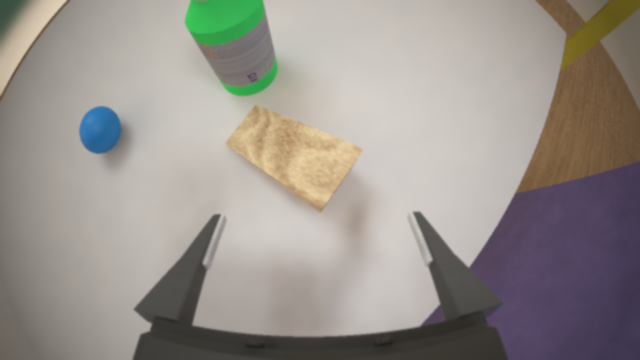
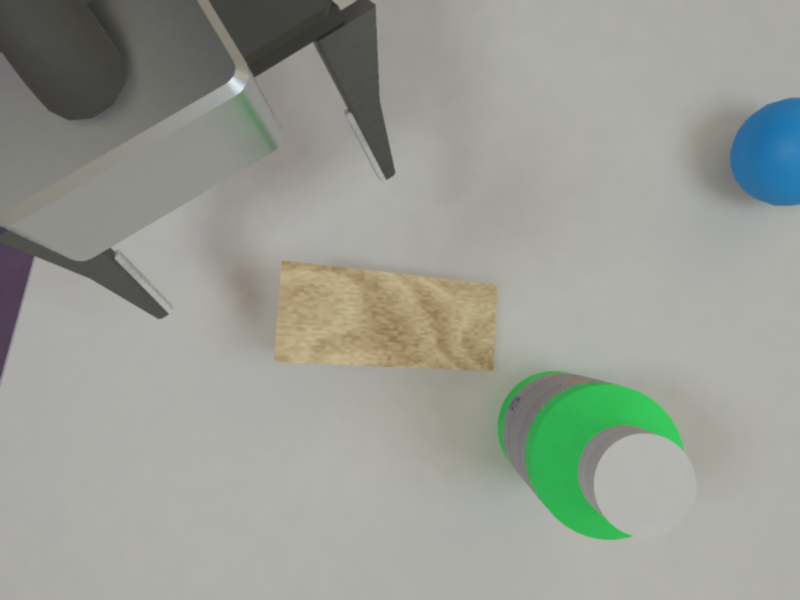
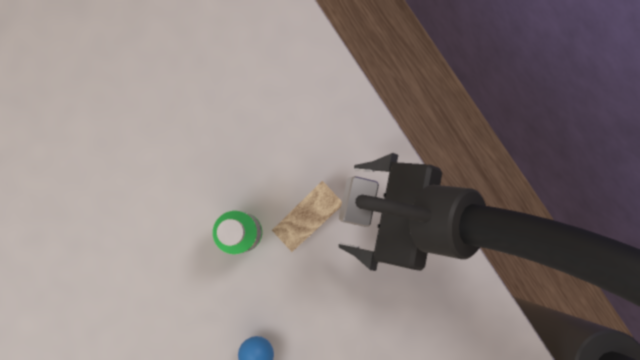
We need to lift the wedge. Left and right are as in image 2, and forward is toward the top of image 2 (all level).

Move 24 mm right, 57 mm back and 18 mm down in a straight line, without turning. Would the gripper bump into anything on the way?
No.
